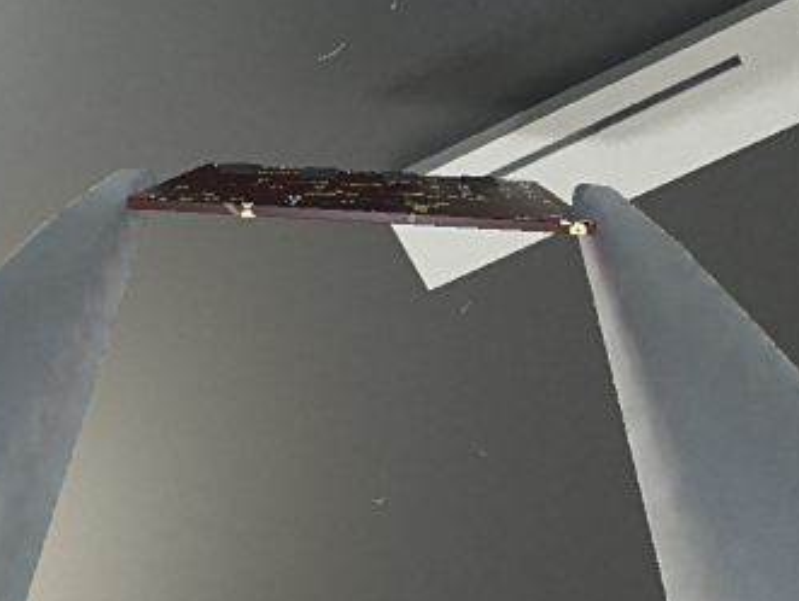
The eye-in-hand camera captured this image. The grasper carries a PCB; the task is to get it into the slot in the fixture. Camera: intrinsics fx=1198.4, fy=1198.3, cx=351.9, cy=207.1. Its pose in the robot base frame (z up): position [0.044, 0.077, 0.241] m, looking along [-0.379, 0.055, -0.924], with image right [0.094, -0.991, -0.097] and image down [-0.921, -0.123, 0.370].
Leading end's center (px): [370, 175]
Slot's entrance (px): [592, 129]
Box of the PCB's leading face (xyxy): [213, 163, 529, 188]
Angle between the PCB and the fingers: 23°
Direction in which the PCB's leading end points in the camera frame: [0.04, -0.10, 0.99]
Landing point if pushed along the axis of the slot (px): [378, 142]
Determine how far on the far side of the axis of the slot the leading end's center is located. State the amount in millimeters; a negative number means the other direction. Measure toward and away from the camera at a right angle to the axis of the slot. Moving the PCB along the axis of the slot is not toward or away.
2
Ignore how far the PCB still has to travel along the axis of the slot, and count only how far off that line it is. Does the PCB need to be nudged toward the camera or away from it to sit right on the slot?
Toward it
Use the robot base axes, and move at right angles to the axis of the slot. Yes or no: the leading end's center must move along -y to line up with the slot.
Yes
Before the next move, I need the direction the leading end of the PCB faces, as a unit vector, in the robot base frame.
[-0.28, 0.03, -0.96]
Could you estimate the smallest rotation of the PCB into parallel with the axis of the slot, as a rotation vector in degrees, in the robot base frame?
[-2, -16, 0]
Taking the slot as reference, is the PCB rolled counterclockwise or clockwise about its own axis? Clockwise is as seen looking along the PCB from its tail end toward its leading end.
Clockwise
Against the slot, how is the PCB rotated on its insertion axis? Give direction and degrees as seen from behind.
Clockwise 31°
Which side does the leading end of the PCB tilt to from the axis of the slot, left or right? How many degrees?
Left, 4°
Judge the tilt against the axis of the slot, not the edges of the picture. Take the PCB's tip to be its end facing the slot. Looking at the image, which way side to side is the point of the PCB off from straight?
Left
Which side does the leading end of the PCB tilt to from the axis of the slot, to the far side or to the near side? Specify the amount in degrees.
Far side, 16°
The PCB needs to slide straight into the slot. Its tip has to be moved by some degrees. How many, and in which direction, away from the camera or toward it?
16 degrees, toward the camera.
